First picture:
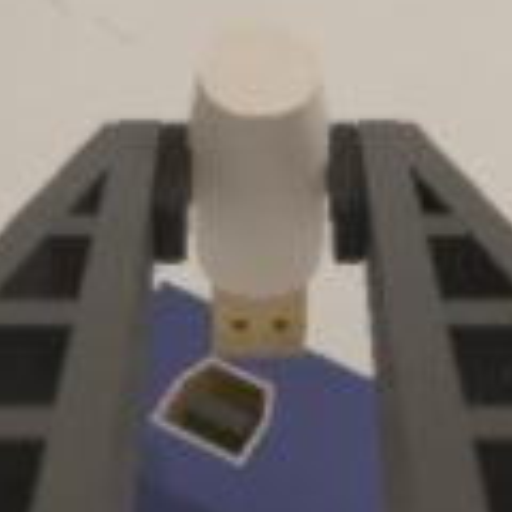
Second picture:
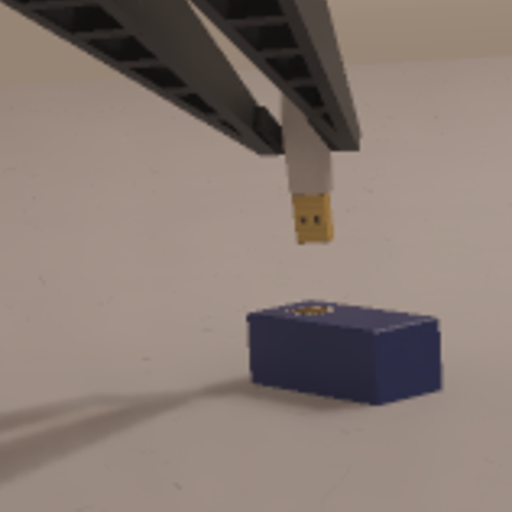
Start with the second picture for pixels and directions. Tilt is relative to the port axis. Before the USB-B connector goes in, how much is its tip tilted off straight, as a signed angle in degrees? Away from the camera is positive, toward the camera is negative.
+2°
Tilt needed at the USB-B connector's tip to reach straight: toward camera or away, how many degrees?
Toward, 2°
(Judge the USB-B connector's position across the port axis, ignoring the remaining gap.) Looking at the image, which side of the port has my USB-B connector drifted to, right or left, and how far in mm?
Right, 2.3 mm
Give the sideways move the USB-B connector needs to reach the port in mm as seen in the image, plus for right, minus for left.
-2.3 mm
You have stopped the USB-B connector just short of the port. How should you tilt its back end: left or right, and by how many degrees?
Right, 3°
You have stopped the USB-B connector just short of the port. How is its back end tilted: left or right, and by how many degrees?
Left, 3°
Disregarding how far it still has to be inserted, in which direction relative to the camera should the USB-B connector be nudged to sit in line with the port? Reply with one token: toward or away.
away
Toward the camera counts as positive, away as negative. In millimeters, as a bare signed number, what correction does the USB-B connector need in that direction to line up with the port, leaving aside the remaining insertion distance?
-3.0
